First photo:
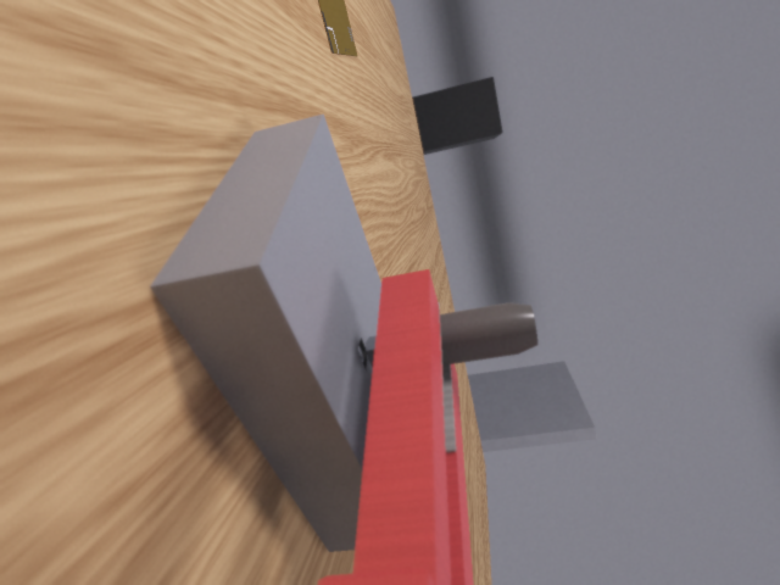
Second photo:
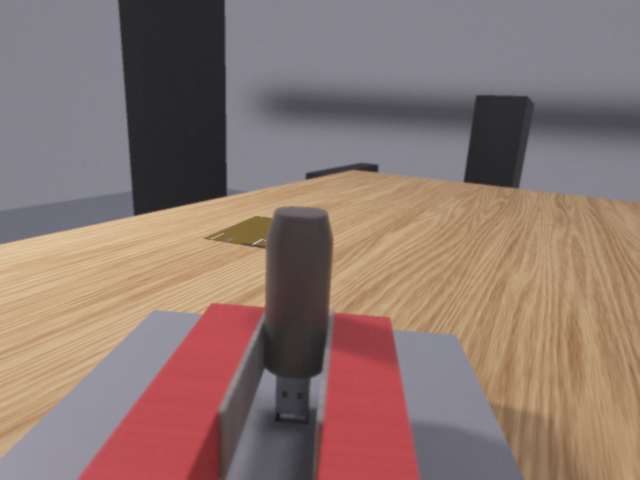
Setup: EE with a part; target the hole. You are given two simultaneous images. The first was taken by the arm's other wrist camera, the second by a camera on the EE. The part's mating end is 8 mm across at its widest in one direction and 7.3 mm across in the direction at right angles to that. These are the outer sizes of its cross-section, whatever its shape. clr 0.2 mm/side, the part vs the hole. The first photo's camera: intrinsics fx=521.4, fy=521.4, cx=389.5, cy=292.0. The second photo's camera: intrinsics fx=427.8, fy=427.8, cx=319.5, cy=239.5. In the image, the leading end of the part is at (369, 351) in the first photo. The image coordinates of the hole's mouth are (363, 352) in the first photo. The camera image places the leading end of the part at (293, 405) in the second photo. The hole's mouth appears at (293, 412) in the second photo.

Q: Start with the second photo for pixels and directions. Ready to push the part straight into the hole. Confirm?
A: Yes. It's lined up and straight, so push it straight in.
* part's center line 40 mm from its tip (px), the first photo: (501, 330)
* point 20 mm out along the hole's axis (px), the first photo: (426, 342)
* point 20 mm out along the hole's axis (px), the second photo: (296, 341)
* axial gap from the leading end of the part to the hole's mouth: 2.1 mm
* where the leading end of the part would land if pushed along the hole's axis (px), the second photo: (293, 412)
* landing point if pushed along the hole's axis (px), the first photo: (363, 352)
